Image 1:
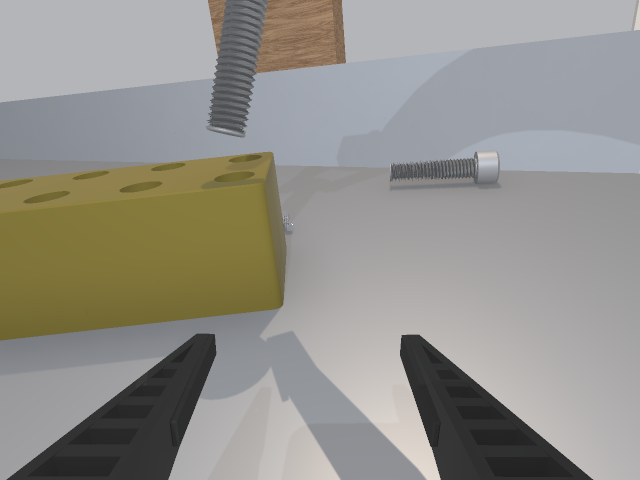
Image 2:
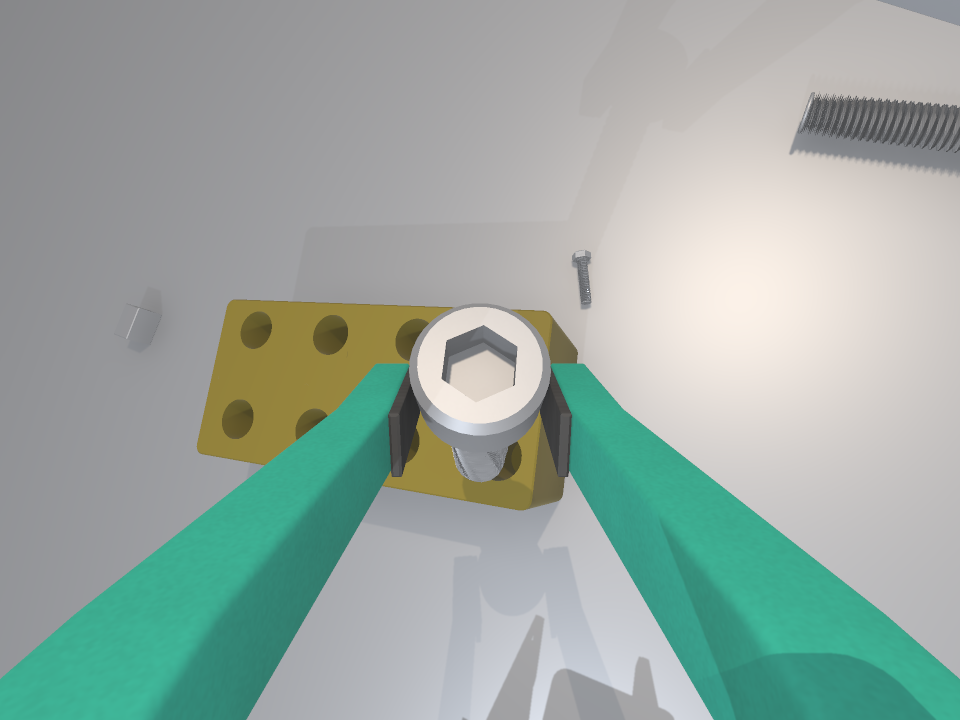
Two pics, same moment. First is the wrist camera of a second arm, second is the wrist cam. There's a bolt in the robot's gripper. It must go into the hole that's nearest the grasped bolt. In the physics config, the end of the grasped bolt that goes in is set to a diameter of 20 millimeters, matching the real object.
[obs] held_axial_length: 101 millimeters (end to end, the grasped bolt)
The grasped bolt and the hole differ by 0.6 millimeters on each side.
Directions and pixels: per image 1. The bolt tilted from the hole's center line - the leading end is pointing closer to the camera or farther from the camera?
closer
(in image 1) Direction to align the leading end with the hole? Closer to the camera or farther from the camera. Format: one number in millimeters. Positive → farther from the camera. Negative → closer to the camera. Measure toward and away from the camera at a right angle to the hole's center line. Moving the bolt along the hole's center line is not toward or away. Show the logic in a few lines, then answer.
Image 1: leading end at (225, 133), hole at (234, 176)
Image 2: leading end at (479, 457), hole at (498, 455)
Let g be the gap along the axis, d the offset away from image 1's camera, and s the offset to the right in image 1
s ≈ -0.4 mm
In image 1 it looks 21.5 mm out along the axis: 0.98 g + 0.21 d = 21.5
In image 2 it looks 1.3 mm across the axis (down is positive): -0.99 d - 0.13 s = 1.3
Solving: g = 22.2 mm, d = -1.3 mm
Answer: 1.3
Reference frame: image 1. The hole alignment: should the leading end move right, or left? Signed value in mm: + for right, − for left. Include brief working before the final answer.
Leading end at (225, 133), hole at (234, 176)
Gap along the axis ≈ 22.2 mm
Pushed straight in, it lands at (233, 177)
Its miss has a component of 0.9 px left
Scale that way ≈ 1.96 px/mm
Offset = 0.9 / 1.96 = 0.5 mm
Answer: 0.5
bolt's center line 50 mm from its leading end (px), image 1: (242, 28)
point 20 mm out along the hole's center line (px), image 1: (227, 137)
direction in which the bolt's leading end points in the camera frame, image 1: [-0.20, 0.97, 0.15]
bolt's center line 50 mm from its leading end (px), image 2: (479, 424)
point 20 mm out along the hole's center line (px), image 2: (482, 454)
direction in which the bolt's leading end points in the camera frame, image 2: [0.00, 0.38, 0.93]
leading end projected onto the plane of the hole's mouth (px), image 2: (497, 458)
